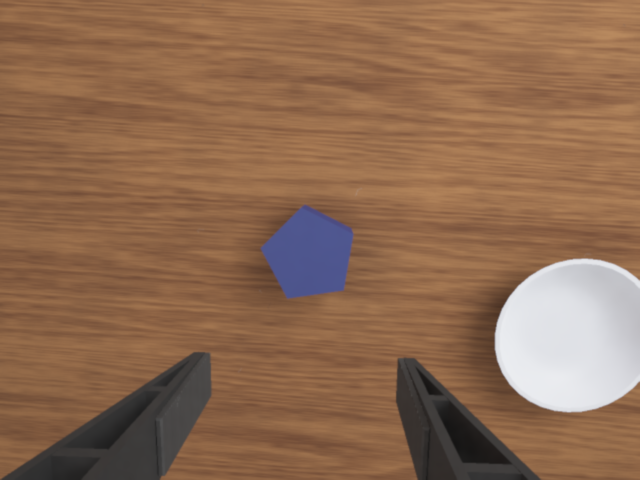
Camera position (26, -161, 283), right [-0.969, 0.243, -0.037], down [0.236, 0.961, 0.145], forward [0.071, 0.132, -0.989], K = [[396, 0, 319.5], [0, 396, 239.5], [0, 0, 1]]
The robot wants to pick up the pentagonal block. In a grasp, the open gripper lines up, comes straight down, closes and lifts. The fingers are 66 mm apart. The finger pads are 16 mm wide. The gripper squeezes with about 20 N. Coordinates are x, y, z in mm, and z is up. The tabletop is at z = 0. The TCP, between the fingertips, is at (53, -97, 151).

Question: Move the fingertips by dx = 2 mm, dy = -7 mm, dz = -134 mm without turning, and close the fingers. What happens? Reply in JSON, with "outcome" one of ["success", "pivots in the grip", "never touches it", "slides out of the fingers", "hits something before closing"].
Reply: {"outcome": "success"}
